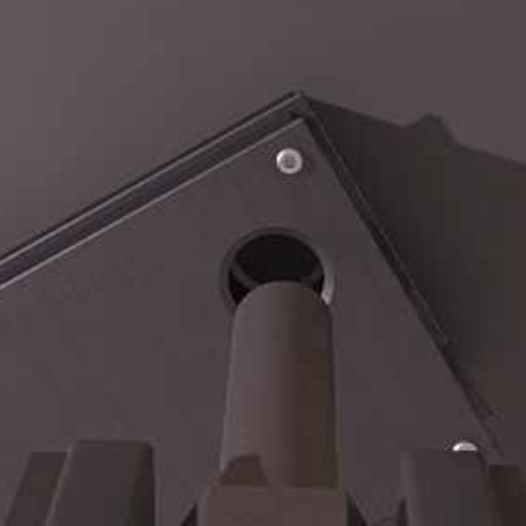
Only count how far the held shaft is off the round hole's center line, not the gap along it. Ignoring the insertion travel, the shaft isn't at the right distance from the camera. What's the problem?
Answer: It's too close to the camera.

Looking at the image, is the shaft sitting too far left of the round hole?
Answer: No

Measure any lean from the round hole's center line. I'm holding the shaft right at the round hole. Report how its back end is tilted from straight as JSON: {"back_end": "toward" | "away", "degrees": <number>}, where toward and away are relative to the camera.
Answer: {"back_end": "away", "degrees": 7}
